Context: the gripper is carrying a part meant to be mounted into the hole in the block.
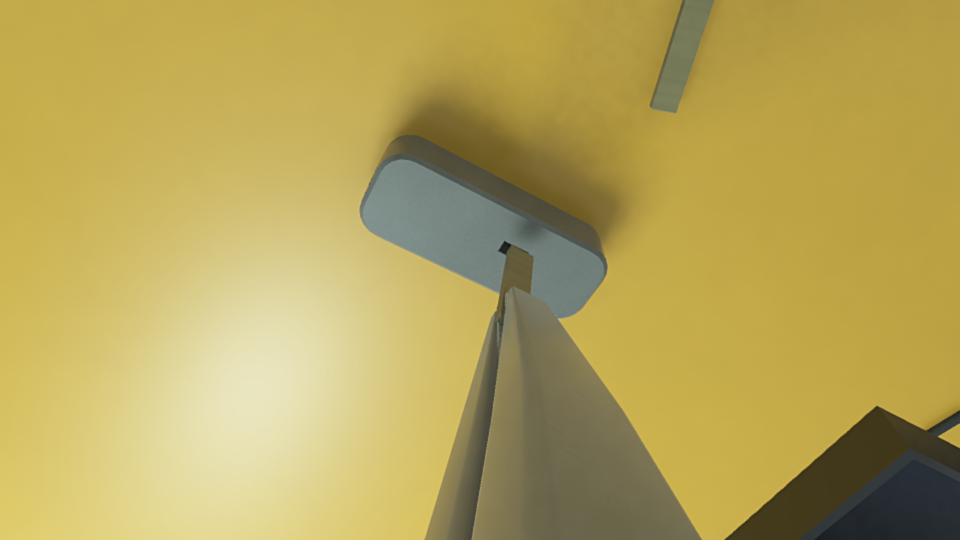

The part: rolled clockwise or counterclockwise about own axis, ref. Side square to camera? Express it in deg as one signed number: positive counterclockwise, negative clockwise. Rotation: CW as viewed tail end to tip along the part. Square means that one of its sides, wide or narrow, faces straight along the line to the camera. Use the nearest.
-24
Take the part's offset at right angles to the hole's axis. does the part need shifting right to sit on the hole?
no
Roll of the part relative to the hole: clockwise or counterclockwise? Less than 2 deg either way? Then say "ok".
ok
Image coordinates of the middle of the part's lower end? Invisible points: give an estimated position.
(520, 253)
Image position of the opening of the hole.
(513, 252)
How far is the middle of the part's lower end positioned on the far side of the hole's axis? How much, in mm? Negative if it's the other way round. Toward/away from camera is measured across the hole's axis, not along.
-2.0
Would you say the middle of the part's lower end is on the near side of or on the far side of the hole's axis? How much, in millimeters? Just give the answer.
2.0 mm to the near side
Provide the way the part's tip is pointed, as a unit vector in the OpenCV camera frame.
[0.11, -0.47, 0.88]
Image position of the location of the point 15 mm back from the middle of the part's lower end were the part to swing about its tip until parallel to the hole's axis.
(522, 276)
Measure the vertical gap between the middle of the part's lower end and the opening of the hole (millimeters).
5.0
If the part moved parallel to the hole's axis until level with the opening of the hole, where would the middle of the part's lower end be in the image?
(519, 246)
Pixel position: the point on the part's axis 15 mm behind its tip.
(517, 274)
